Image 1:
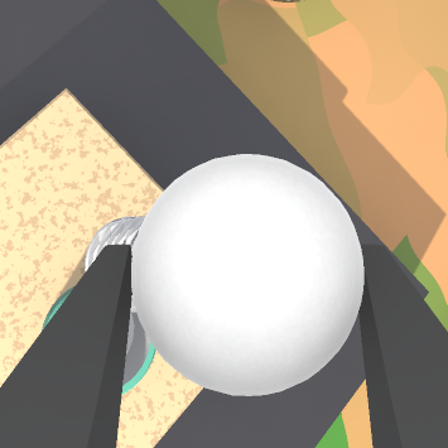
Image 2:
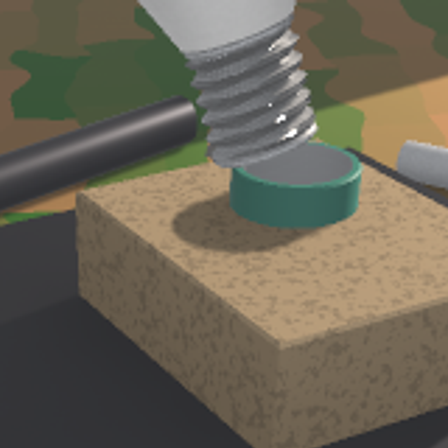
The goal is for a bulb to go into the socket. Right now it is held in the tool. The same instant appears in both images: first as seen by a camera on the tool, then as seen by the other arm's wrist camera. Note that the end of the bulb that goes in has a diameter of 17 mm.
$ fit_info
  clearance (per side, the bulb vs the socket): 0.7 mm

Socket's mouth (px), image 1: (101,340)
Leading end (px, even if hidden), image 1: (124,262)
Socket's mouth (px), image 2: (296,162)
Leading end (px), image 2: (265,147)
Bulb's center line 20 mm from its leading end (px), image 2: (230,7)
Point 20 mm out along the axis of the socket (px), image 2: (307,30)
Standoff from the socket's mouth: 7.1 mm
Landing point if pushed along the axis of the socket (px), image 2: (262,193)
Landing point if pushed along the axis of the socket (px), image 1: (118,262)

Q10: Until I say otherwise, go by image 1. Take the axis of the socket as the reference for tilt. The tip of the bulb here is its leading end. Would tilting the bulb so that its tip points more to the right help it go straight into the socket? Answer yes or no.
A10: yes

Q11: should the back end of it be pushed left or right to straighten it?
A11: left

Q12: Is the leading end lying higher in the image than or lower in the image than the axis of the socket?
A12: Higher

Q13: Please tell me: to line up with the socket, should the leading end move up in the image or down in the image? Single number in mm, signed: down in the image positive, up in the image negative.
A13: 14.2

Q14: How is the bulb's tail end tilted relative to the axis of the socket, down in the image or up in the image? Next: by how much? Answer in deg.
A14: Down, 1°

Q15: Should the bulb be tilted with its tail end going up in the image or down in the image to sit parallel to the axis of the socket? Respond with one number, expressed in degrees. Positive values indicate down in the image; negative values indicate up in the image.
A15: -1

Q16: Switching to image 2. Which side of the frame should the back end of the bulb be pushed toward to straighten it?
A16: Right

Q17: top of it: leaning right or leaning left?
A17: left
